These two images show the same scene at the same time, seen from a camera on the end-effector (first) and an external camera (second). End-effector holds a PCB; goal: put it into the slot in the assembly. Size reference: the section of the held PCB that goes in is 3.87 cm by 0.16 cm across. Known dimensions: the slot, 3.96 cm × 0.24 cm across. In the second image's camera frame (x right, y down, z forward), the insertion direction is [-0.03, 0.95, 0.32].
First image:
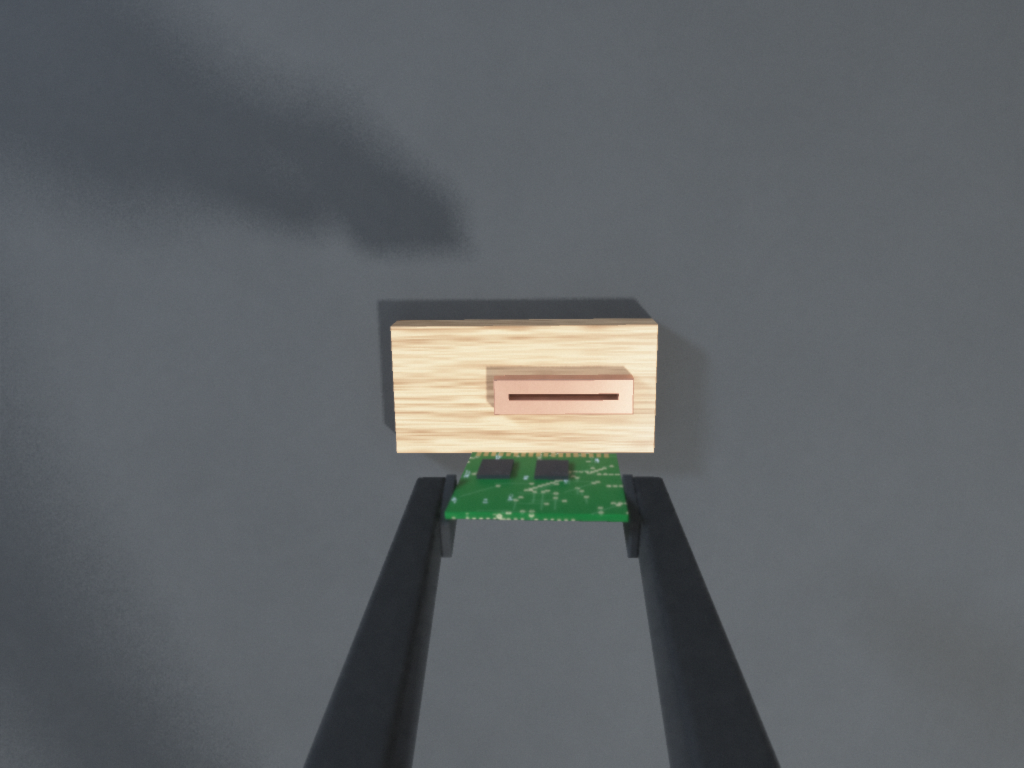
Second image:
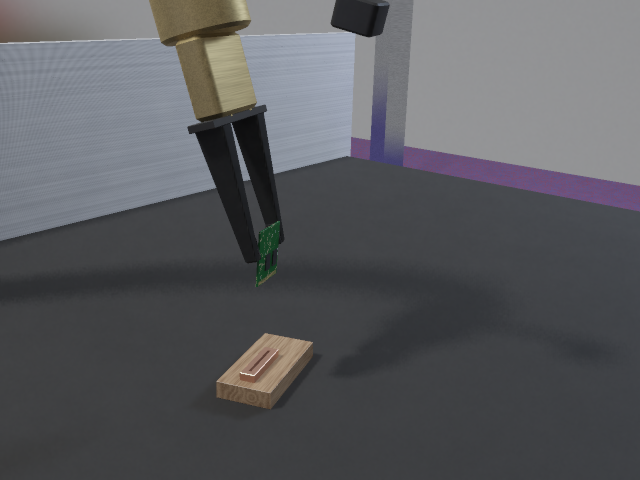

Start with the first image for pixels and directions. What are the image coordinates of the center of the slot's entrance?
(563, 397)
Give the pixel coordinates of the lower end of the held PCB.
(543, 455)
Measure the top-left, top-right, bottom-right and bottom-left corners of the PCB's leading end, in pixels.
(472, 451), (615, 453), (615, 458), (472, 457)
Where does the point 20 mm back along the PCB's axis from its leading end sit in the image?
(540, 478)
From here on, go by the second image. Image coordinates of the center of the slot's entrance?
(259, 360)
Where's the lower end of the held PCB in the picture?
(266, 279)
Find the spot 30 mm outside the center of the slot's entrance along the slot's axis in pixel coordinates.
(259, 328)
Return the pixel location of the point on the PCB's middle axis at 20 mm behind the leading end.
(267, 256)
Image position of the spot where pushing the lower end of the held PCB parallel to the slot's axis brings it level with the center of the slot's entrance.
(266, 357)
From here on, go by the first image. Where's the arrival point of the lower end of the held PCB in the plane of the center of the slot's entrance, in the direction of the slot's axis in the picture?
(542, 390)
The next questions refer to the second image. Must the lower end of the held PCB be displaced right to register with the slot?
no
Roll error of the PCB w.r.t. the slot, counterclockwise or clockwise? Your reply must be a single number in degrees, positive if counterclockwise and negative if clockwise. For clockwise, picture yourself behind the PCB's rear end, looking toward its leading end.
0
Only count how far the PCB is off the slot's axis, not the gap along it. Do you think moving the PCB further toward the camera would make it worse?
No
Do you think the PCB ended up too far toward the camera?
No
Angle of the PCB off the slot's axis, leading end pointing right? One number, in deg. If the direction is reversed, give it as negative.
-3
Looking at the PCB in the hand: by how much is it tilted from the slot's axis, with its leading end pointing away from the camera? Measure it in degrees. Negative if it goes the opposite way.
-1
